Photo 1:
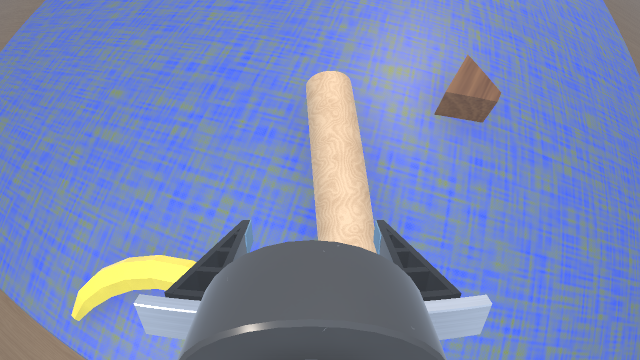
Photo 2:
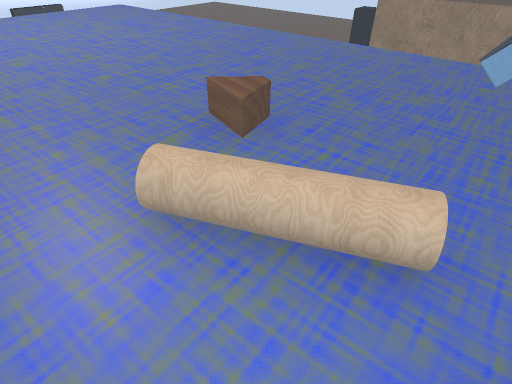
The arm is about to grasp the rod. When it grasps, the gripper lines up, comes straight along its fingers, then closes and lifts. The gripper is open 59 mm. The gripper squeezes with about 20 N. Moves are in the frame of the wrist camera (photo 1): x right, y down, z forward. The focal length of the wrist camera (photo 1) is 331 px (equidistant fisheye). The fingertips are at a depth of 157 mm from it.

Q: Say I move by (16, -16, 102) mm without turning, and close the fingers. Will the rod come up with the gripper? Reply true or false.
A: true

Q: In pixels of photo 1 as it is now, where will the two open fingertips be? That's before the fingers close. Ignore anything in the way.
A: (298, 191) and (372, 191)
